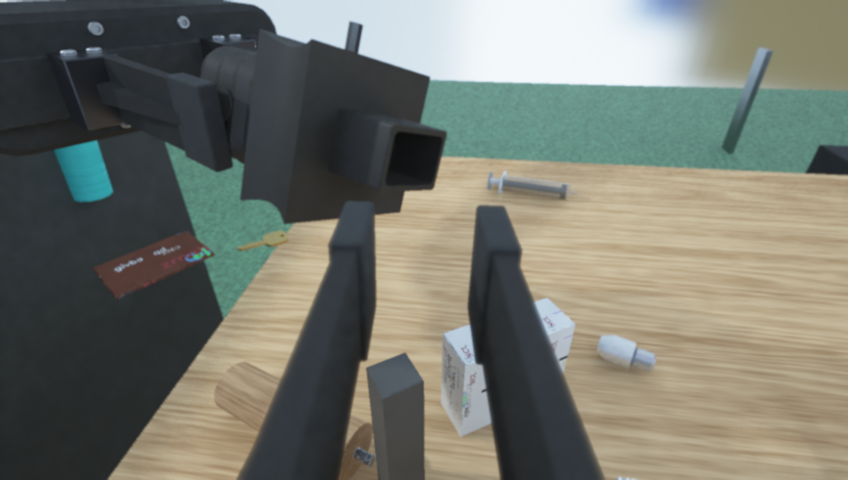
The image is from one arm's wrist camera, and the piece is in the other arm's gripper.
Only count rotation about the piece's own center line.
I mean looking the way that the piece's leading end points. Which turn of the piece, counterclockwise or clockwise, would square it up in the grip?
Clockwise
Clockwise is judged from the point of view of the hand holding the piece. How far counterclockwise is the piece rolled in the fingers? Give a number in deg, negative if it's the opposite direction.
18
